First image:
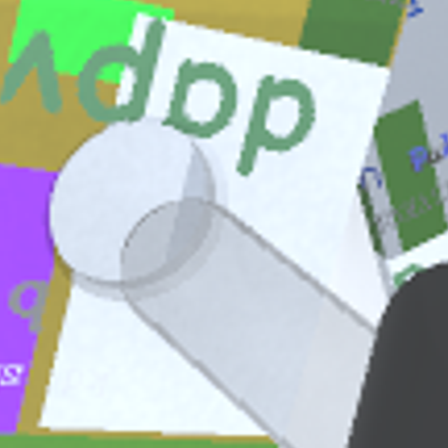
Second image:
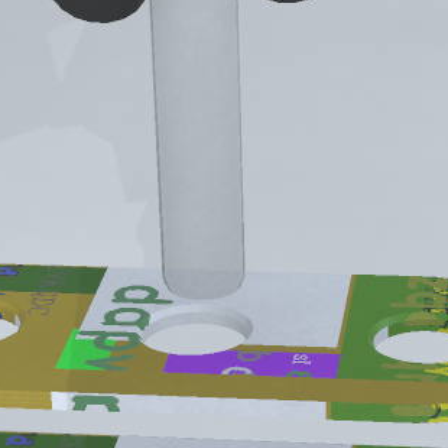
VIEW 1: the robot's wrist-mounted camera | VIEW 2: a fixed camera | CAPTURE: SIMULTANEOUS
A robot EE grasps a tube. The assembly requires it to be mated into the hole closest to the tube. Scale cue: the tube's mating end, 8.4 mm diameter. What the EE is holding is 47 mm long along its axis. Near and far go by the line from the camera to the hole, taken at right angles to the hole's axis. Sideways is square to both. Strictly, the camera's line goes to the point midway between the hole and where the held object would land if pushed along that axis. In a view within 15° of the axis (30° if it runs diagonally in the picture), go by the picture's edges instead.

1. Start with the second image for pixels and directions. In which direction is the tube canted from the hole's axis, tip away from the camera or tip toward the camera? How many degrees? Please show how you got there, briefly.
Tip at (204, 284)
20 mm back along its center line: (197, 93)
If it were straight, that would be at (196, 94)
The difference has a component of 0.5 px away from the camera
At about 3.43 px/mm, that's 0.5 / 3.43 = 0.1 mm
Its tail end leans asin(0.1 / 20) = 0° that way
So: 0 degrees
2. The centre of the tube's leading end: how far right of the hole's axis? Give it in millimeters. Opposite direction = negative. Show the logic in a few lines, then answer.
Tip at (204, 284), hole at (194, 329)
Gap along the axis ≈ 4.8 mm
Pushed straight in, it lands at (205, 327)
Its miss has a component of 11.5 px right
Scale that way ≈ 9.8 px/mm
Offset = 11.5 / 9.8 = 1.2 mm
So: 1.2
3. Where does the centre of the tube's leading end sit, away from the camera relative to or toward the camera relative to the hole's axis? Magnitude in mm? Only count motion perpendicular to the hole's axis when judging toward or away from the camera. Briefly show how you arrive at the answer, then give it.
The second image: tip at (204, 284), hole at (194, 329)
The first image: tip at (178, 259), hole at (139, 211)
Let g be the gap along the axis, d the offset away from the second image's camera, and s the offset to the right in the second image
s ≈ 1.2 mm
In the second image it looks 4.4 mm out along the axis: 0.9 g + 0.43 d = 4.4
In the first image it looks 0.7 mm across the axis (down is positive): -0.63 d + 0.77 s = 0.7
Solving: g = 4.7 mm, d = 0.4 mm
So: away, 0.4 mm
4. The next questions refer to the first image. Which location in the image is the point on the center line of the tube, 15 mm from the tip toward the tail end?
(304, 365)
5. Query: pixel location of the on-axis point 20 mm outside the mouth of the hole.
(301, 348)
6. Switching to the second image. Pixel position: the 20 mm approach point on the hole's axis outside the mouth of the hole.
(186, 142)
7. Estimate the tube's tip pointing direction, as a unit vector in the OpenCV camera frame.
[0.01, 0.87, 0.49]
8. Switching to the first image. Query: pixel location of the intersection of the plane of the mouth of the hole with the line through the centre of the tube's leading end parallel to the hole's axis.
(143, 228)
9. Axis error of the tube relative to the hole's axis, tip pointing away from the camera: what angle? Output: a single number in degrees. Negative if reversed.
0
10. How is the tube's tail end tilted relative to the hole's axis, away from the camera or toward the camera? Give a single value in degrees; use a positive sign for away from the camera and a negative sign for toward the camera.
0
